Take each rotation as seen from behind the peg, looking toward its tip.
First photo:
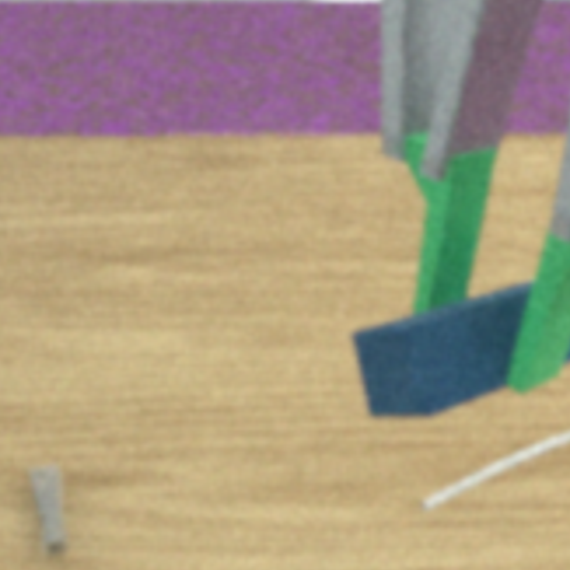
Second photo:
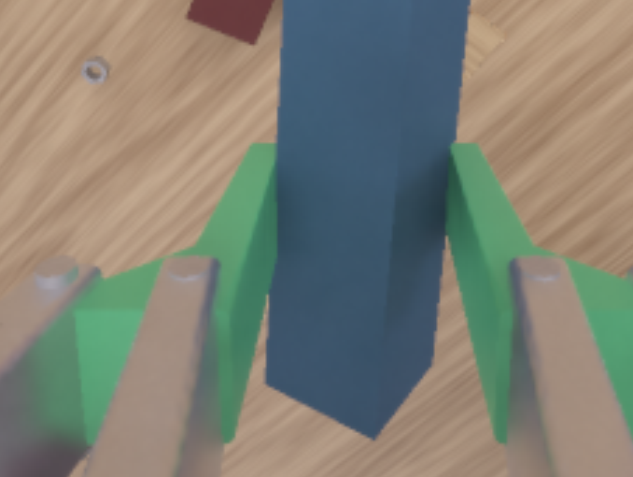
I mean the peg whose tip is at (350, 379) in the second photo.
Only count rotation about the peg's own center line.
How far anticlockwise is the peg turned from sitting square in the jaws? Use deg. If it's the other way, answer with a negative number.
-30
